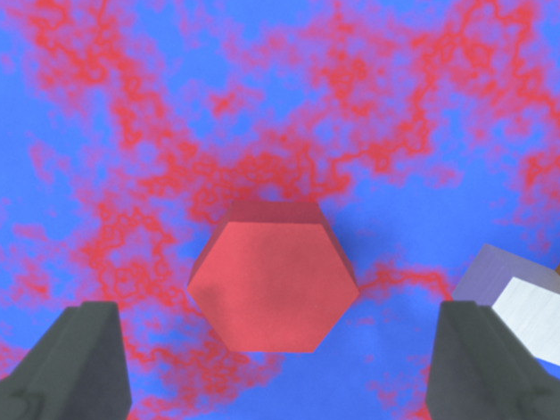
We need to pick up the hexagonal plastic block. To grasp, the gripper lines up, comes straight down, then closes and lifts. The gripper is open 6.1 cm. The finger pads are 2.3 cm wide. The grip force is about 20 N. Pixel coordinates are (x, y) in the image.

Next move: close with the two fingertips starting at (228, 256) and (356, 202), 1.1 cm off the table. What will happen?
A finger hits the hexagonal plastic block on the way in.
